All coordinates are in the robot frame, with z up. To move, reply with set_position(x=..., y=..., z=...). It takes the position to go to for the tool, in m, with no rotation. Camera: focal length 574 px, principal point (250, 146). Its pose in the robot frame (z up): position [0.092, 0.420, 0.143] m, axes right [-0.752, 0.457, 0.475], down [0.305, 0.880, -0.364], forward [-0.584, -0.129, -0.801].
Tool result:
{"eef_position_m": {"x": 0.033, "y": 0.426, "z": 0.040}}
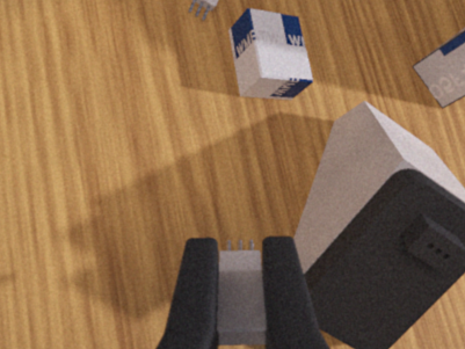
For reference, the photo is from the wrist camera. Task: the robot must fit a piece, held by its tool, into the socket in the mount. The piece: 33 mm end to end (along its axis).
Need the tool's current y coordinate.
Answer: 0.426
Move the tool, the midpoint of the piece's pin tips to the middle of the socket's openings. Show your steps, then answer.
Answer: Now at {"x": 0.033, "y": 0.426, "z": 0.040}
Move by {"x": -0.038, "y": 0.024, "z": 0.017}
x: 0.033 - 0.038 = -0.005
y: 0.426 + 0.024 = 0.450
z: 0.040 + 0.017 = 0.057
=> set_position(x=-0.005, y=0.450, z=0.057)
